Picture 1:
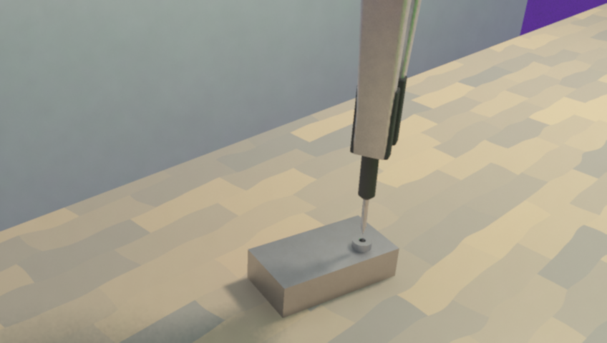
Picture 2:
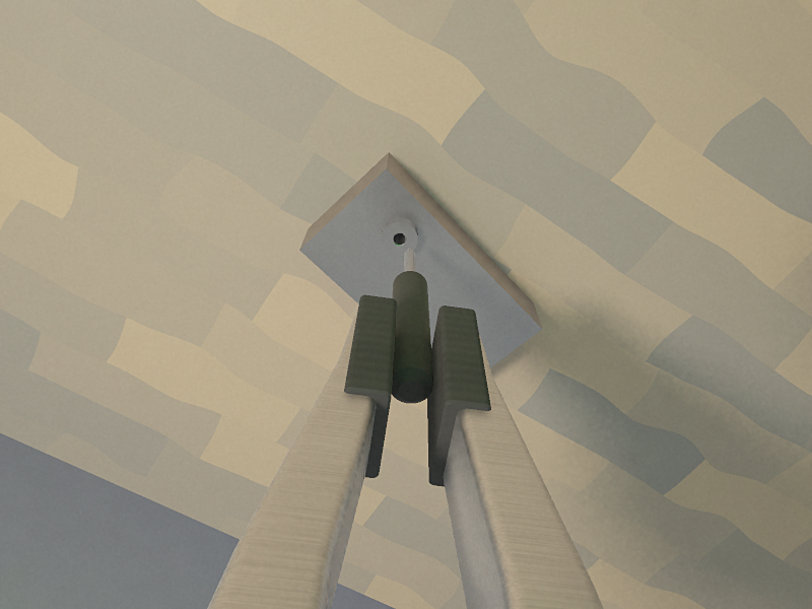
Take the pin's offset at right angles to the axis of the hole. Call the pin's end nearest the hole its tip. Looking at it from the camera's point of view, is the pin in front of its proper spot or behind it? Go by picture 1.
front
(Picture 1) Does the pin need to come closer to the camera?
No.
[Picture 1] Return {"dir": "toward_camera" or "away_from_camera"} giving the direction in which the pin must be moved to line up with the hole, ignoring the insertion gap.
{"dir": "away_from_camera"}
